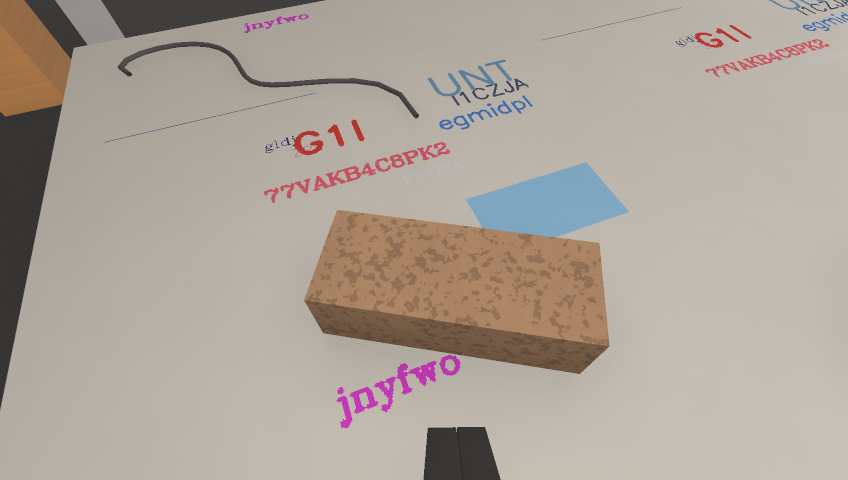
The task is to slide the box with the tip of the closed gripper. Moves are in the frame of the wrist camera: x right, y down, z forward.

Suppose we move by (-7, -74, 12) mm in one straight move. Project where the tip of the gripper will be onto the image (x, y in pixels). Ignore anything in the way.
(435, 230)

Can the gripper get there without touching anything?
Yes.
